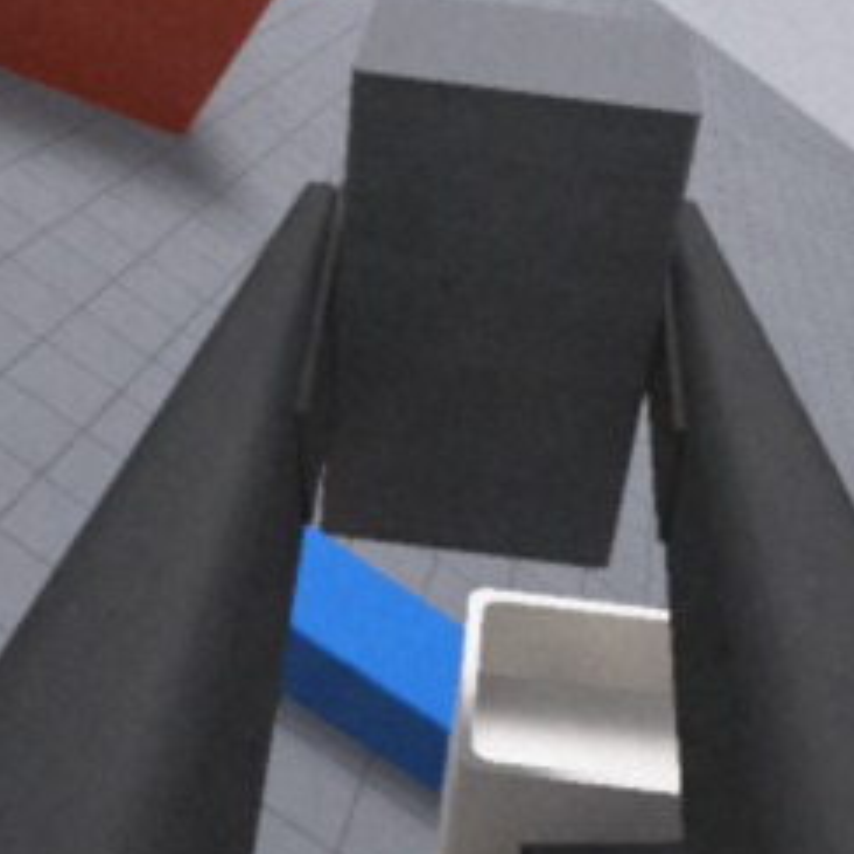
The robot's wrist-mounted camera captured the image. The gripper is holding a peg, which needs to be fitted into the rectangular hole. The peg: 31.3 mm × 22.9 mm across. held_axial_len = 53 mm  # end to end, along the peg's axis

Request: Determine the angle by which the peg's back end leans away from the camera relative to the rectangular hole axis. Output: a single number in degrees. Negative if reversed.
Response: 0.0
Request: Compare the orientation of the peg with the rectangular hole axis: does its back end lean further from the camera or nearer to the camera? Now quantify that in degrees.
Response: 0.0°
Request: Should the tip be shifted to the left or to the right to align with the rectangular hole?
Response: right
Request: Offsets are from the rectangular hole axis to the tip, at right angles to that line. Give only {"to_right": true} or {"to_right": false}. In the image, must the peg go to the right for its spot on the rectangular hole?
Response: {"to_right": true}
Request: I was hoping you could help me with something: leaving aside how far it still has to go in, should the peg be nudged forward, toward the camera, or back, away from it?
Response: forward
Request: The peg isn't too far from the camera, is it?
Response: Yes, it is.
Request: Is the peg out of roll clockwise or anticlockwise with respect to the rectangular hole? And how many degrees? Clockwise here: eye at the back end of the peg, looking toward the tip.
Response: clockwise, 0.5°
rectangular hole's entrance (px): (619, 688)
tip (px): (470, 485)
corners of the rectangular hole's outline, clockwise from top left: (482, 597), (749, 629), (775, 793), (470, 757)
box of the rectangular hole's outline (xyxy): [470, 597, 775, 793]
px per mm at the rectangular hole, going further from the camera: 6.2
